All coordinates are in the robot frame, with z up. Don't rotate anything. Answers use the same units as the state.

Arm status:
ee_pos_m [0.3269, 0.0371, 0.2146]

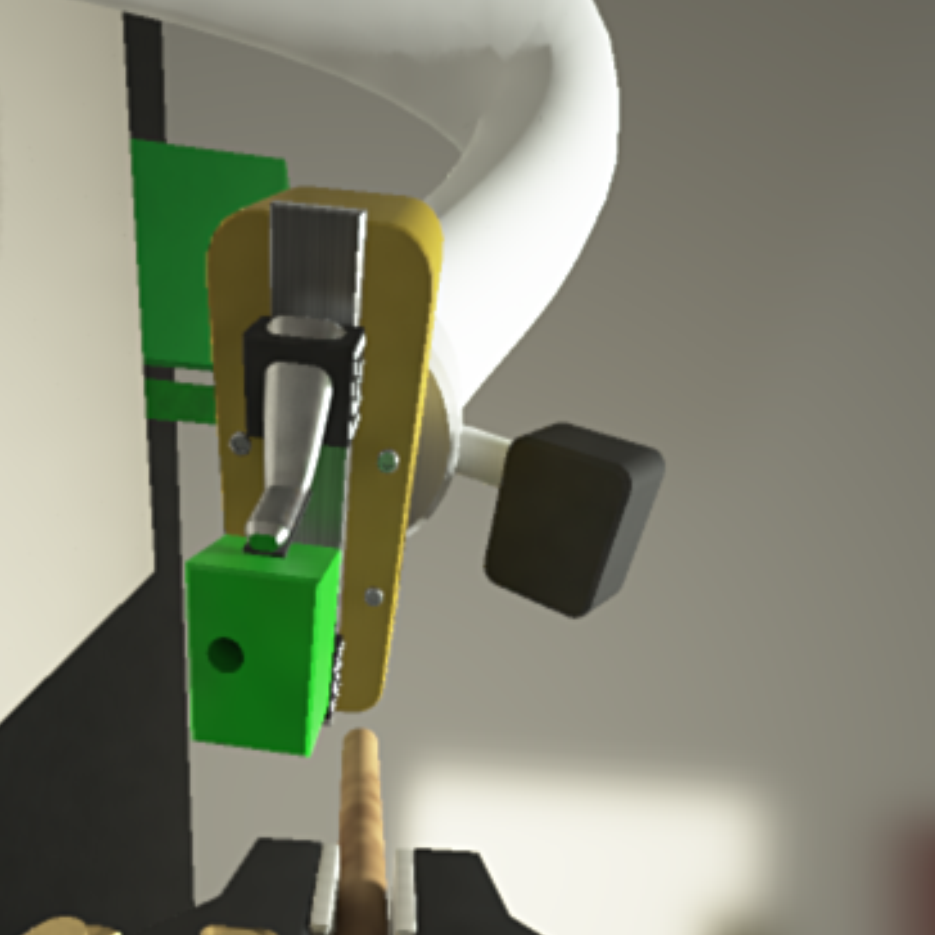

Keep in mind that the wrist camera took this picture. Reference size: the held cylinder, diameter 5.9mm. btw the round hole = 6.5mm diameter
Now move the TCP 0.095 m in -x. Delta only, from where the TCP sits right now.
[-0.0950, 0.0000, 0.0000]
